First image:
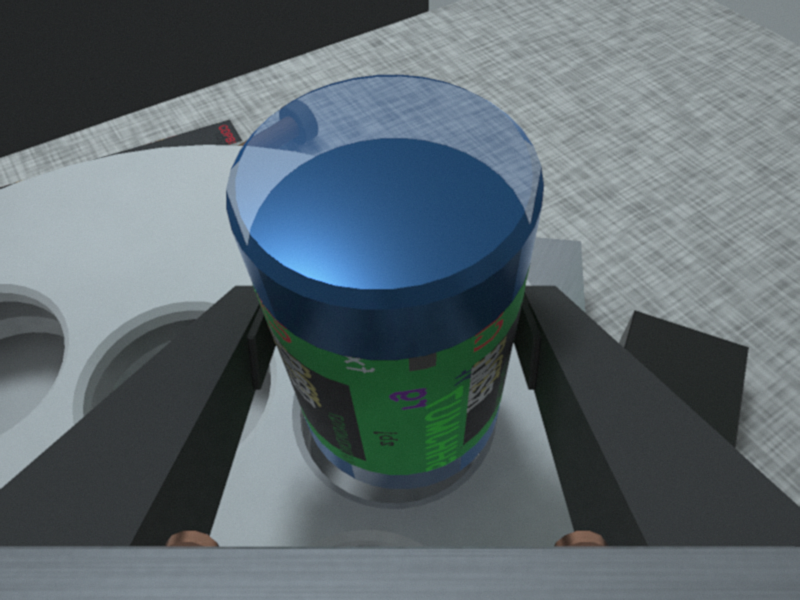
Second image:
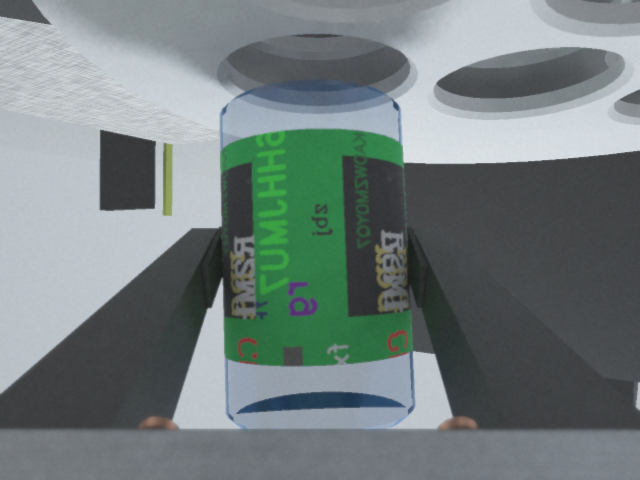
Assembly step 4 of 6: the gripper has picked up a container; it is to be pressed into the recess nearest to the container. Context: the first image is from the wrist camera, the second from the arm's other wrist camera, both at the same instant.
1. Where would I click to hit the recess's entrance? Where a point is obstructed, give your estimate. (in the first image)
x=394, y=405
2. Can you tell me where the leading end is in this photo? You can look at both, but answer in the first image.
x=401, y=396
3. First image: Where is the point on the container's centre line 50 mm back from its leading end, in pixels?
x=392, y=286
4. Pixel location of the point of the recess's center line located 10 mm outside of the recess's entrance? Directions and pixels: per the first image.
x=394, y=389
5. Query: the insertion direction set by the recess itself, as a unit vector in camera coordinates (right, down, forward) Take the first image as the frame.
[0.00, 0.56, 0.83]
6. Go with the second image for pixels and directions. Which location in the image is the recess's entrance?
x=317, y=81
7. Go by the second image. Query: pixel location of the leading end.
x=310, y=112
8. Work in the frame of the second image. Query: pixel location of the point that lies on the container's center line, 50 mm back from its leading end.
x=316, y=291
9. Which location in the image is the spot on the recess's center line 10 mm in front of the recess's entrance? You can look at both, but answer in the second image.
x=317, y=116
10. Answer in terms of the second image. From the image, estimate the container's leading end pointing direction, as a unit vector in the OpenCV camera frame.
[-0.04, -1.00, 0.07]
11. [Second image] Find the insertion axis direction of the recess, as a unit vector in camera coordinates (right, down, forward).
[0.00, -1.00, 0.07]
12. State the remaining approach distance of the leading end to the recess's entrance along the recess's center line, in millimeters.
9.4 mm
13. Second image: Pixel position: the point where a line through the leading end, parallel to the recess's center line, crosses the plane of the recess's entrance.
x=310, y=79
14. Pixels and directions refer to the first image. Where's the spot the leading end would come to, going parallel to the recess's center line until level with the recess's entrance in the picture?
x=401, y=411
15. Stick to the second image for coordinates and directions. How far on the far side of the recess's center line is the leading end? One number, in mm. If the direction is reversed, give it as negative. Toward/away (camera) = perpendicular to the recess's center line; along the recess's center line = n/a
-1.6
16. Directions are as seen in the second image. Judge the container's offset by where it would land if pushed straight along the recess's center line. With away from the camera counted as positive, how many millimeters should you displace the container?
1.6 mm
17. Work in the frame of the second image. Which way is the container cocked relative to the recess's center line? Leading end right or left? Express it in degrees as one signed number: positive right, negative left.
-2
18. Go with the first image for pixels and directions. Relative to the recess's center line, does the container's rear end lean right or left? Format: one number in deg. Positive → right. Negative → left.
-2
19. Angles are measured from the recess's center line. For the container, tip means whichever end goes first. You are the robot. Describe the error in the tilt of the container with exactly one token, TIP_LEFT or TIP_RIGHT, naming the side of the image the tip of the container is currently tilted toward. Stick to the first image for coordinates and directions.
TIP_RIGHT
